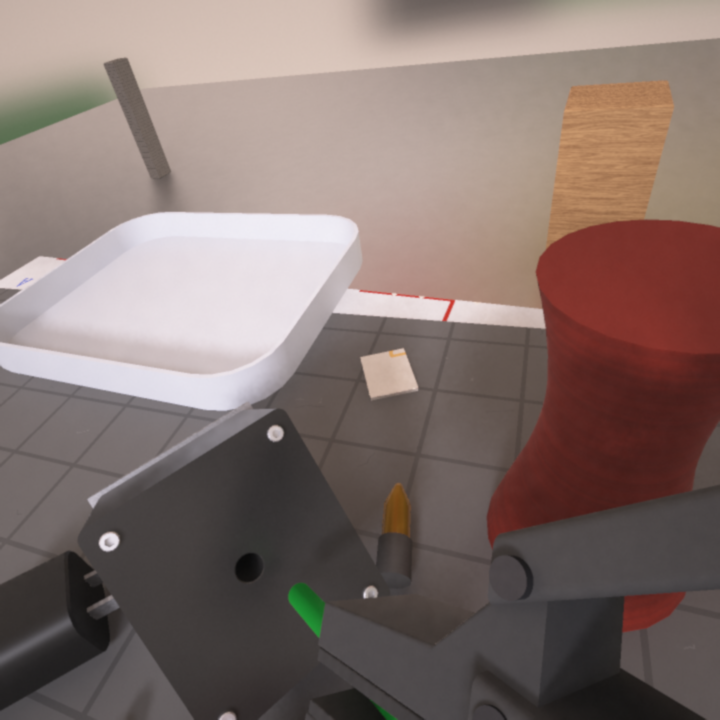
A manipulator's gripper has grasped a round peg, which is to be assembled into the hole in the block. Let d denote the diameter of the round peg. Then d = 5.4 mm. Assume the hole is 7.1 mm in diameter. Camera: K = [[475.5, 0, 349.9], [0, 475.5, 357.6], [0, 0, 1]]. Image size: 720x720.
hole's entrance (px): [249, 567]
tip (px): [299, 594]
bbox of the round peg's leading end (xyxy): [288, 582, 309, 606]
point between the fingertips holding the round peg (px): [364, 667]
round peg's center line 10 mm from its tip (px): [313, 610]
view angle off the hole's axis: 20 degrees
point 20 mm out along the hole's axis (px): [268, 595]
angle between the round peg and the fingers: 17 degrees
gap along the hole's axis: 11.5 mm
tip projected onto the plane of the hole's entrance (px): [285, 578]
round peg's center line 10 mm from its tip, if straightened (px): [312, 610]
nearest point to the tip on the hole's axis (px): [259, 582]

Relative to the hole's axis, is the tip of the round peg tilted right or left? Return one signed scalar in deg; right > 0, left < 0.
-2

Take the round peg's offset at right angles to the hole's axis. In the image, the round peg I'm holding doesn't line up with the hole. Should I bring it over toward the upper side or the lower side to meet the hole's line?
upper

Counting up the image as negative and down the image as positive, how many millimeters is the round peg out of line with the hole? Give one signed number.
+3.9 mm

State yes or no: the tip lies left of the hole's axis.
no
